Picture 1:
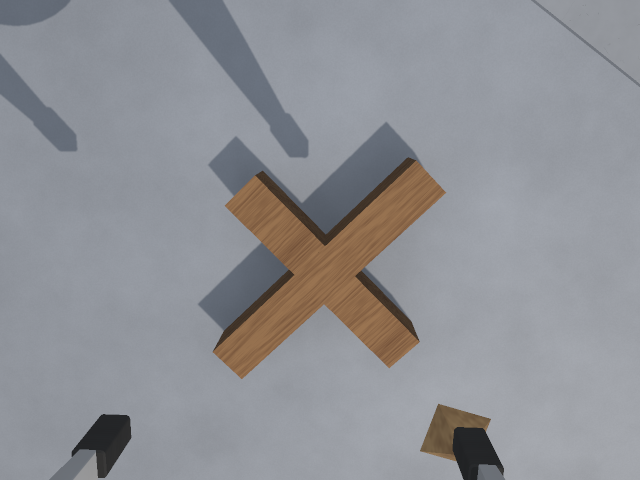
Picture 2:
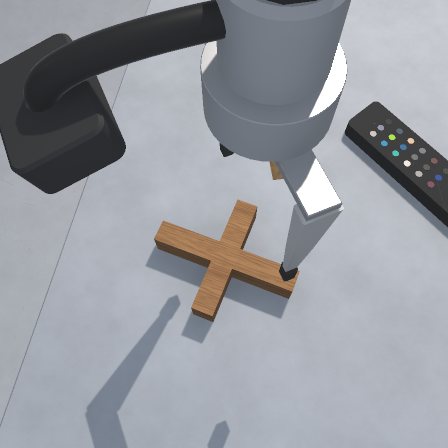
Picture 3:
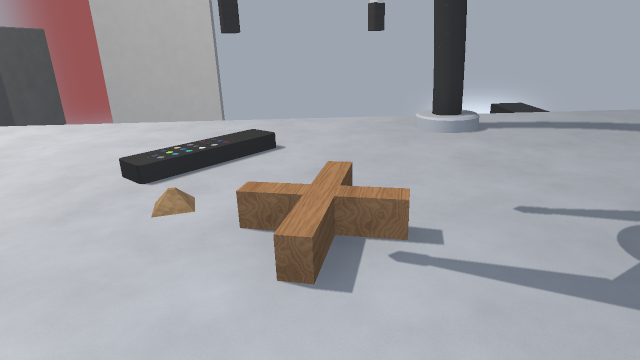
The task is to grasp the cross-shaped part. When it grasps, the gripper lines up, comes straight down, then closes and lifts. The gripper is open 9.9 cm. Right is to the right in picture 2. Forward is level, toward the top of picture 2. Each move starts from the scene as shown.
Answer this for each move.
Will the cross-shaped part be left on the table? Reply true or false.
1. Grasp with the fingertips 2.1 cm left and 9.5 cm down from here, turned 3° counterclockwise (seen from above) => true
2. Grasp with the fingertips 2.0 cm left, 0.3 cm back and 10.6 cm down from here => false
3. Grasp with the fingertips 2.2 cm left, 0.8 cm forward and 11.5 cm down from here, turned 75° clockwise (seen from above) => false
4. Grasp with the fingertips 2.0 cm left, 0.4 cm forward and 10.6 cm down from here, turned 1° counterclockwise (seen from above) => false
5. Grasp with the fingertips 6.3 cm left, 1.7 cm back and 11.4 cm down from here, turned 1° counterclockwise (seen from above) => true
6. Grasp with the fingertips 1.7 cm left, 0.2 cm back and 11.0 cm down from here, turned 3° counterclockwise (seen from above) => false
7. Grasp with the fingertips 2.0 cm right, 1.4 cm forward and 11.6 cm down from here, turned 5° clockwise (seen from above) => true
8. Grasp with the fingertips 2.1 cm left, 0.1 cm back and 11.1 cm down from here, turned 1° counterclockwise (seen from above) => false
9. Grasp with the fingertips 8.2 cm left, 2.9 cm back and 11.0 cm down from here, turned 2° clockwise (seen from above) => true
